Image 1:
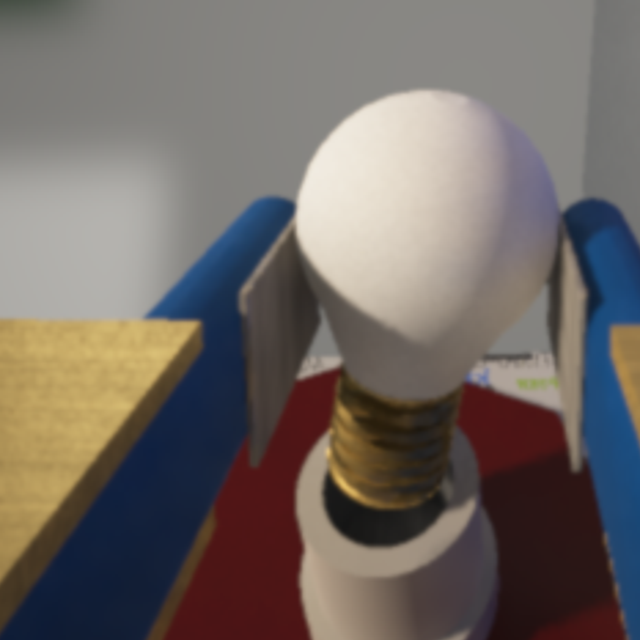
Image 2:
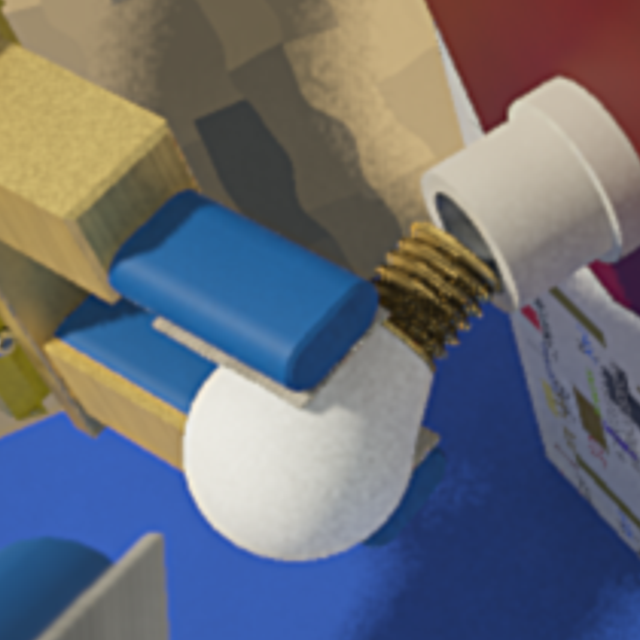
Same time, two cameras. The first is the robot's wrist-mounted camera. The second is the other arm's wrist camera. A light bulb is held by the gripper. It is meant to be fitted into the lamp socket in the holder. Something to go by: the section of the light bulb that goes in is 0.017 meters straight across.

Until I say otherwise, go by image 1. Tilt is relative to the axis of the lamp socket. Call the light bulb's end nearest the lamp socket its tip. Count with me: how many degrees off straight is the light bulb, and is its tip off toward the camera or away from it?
10 degrees, toward the camera.
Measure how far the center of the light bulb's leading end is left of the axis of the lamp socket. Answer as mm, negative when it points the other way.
-0.2
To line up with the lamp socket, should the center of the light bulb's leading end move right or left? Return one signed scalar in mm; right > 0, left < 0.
-0.2
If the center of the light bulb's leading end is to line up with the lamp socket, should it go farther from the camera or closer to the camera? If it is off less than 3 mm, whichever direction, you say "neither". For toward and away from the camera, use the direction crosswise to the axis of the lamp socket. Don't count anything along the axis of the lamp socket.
neither
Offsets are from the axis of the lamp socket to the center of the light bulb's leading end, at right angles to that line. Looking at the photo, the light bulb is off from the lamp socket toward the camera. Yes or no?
No
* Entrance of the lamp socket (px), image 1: [388, 480]
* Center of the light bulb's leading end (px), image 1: [387, 462]
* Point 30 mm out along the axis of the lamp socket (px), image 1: [364, 319]
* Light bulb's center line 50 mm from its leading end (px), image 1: [445, 121]
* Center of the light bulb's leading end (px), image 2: [459, 255]
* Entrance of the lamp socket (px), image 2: [469, 243]
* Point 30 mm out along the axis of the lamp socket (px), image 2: [300, 349]
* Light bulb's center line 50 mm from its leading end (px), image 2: [241, 519]
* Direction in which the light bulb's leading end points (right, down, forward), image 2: [0.58, -0.75, 0.31]
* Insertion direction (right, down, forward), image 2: [0.77, -0.52, 0.37]
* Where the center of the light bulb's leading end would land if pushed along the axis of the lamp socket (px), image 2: [472, 246]
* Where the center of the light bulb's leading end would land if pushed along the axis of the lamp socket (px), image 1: [388, 474]
